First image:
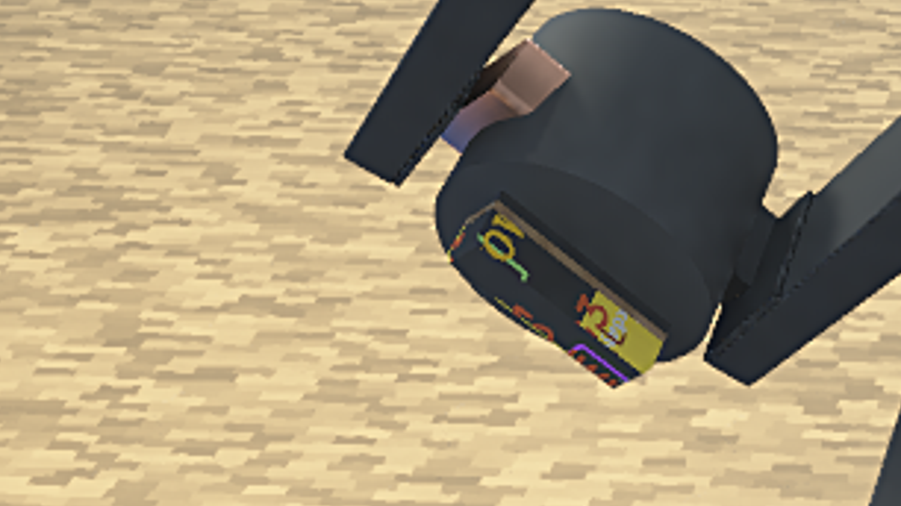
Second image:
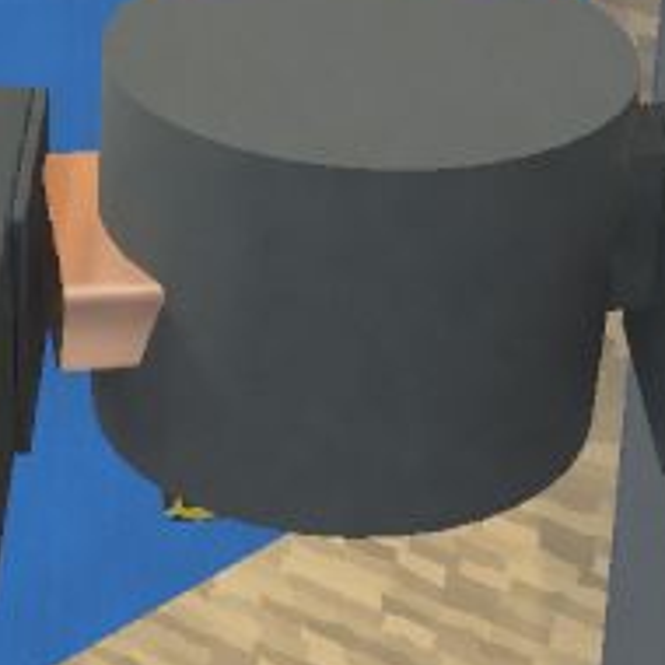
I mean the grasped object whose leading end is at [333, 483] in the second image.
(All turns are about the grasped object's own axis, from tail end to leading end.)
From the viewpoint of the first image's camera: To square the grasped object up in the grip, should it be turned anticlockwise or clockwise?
anticlockwise
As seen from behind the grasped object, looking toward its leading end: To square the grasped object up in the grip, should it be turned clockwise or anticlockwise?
clockwise
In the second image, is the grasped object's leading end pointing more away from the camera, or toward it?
away
